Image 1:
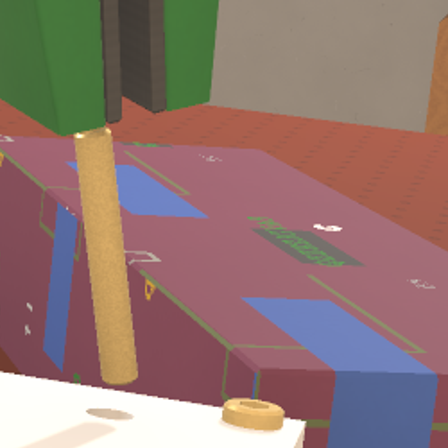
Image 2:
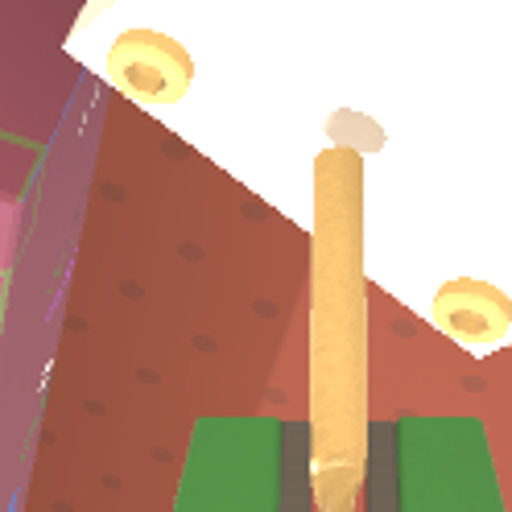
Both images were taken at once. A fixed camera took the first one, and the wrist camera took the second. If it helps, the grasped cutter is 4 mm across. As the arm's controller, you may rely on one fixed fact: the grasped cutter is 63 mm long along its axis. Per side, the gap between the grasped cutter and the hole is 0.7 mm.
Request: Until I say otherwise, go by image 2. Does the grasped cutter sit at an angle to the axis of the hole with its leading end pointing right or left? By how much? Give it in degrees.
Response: 15° left
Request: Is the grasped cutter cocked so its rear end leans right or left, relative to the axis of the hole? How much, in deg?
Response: 15° right
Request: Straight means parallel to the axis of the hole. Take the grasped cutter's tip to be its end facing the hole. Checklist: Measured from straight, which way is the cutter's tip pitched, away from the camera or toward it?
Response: The tip is pitched 6° away from the camera.
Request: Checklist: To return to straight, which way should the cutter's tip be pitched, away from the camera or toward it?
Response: The tip should be pitched 6° toward the camera.
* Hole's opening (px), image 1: (110, 414)
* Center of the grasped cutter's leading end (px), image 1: (120, 380)
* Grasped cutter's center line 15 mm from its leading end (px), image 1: (105, 250)
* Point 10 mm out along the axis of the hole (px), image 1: (120, 325)
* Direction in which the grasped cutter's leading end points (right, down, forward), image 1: [0.13, 0.96, 0.25]
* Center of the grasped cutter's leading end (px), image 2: (338, 160)
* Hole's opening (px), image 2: (354, 132)
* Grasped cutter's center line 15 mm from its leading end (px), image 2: (338, 314)
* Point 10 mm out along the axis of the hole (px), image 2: (318, 227)
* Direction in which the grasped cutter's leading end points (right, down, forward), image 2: [0.01, -0.75, 0.66]
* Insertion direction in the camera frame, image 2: [0.28, -0.74, 0.61]
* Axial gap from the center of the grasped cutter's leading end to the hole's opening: 4.1 mm
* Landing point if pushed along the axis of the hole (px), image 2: (353, 121)
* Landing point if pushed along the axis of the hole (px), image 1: (116, 416)
